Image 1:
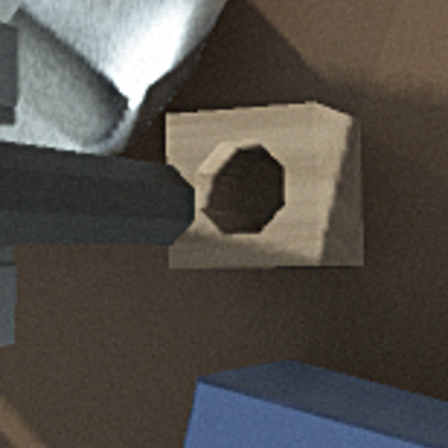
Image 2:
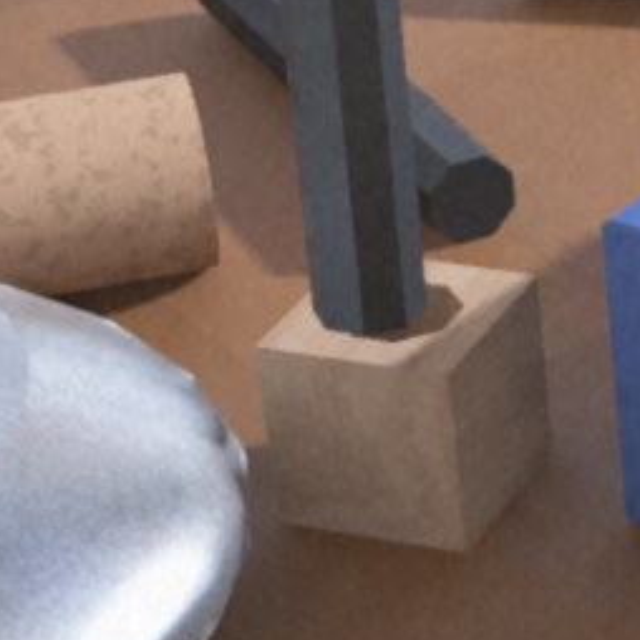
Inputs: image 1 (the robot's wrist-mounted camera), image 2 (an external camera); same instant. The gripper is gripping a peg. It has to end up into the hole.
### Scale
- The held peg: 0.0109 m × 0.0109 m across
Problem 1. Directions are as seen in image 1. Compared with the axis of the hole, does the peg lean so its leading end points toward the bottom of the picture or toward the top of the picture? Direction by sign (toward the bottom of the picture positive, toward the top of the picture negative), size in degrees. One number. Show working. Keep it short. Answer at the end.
Leading end at [157, 205]
30 mm back along its center line: [48, 196]
If it were straight, that would be at [47, 192]
The difference has a component of 3.8 px toward the bottom of the picture
At about 8.62 px/mm, that's 3.8 / 8.62 = 0.4 mm
Its back end leans asin(0.4 / 30) = 1° that way, so its leading end points toward the top of the picture
Final answer: -1
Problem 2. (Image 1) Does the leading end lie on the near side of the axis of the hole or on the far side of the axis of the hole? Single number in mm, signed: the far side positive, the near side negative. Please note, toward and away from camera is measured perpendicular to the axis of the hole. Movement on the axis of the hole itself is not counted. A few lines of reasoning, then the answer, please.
Image 1: leading end at [157, 205], hole at [240, 187]
Image 2: leading end at [370, 308], hole at [398, 310]
Let g be the gap along the axis, d the offset away from image 1's camera, and s the offset downward in image 1
s ≈ 3.9 mm
In image 1 it looks 10.7 mm out along the axis: 0.37 g + 0.93 d - 0.03 s = 10.7
In image 2 it looks 0.5 mm out along the axis: 0.88 g - 0.37 d - 0.3 s = 0.5
Solving: g = 5.8 mm, d = 9.3 mm
Final answer: 9.3
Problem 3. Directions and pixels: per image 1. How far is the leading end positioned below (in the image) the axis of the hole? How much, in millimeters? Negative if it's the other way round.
3.9
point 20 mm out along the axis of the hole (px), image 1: [181, 178]
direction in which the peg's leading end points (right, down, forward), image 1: [0.44, 0.03, 0.90]
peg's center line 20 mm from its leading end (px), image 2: [352, 135]
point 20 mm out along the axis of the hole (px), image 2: [379, 141]
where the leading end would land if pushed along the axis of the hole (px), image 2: [375, 357]
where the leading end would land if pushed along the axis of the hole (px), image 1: [175, 207]
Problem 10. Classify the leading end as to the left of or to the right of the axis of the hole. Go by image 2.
left
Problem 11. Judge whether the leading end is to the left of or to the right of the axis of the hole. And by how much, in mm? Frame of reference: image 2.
2.8 mm left
